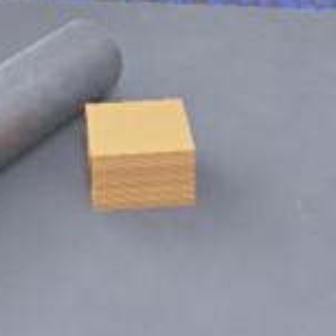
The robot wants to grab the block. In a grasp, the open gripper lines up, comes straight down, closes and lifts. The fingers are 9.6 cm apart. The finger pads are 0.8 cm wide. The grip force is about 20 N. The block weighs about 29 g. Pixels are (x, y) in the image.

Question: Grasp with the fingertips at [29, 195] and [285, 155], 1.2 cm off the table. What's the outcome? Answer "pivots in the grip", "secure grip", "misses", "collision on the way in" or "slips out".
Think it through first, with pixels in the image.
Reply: Way in: clear.
The fingers overlap it by 1.1 cm from their tips.
Width at the pads: 3.6 cm
Once gripped, the pads press on it head-on.
Weight: about 29 g
Center of mass: [138, 153], 1.8 cm horizontally from the middle of where it's gripped
The pads can hold that.
Answer: secure grip
